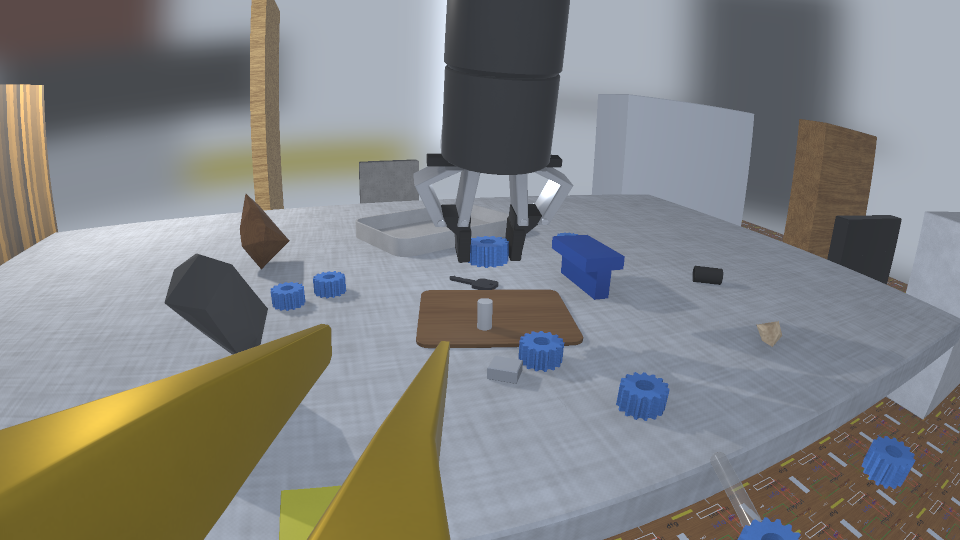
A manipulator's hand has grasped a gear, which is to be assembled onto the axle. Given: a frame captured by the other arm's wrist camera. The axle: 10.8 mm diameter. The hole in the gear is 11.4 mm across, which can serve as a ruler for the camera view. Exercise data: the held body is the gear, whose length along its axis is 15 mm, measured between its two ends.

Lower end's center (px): x=487, y=261
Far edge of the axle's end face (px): x=485, y=298
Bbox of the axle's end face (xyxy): [477, 298, 492, 304]
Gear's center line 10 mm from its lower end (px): x=487, y=247
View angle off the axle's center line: 67 degrees
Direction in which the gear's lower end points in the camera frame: [0.00, 0.94, 0.33]
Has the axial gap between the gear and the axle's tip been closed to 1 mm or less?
No
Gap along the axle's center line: 28.1 mm
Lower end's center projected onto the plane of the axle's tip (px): x=486, y=297
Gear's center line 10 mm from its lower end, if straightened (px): x=488, y=247
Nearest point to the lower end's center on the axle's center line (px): x=486, y=264
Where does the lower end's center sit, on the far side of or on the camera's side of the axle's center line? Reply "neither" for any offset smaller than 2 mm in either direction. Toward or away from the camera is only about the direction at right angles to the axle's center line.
Far side
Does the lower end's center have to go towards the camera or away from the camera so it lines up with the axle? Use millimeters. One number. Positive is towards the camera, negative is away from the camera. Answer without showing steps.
7.1
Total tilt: 2 degrees
